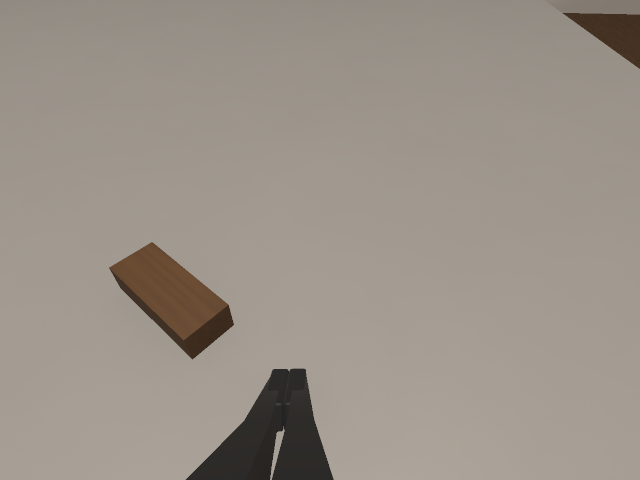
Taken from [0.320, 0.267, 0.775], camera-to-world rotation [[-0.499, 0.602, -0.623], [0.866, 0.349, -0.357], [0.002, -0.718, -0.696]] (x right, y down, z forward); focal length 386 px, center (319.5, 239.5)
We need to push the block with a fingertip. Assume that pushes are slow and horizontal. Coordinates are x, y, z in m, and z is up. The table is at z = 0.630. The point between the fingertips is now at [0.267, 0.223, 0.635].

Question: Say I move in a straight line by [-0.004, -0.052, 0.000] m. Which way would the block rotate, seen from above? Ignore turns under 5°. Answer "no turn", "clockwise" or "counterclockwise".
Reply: no turn
